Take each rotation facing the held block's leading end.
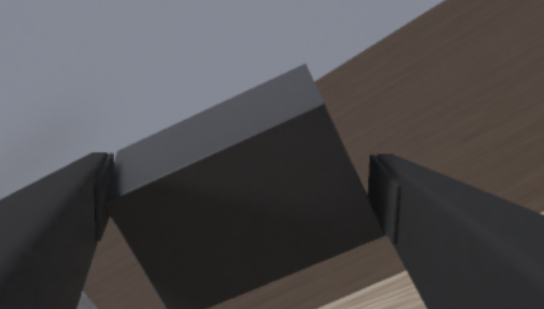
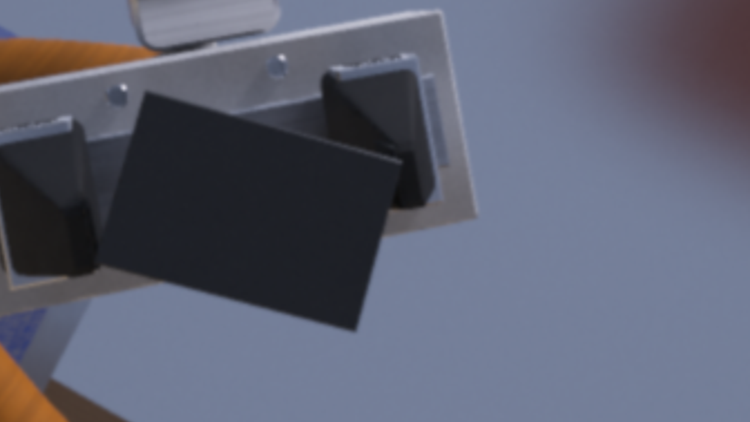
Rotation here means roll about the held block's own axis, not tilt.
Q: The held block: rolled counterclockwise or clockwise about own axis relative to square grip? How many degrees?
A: 27° clockwise
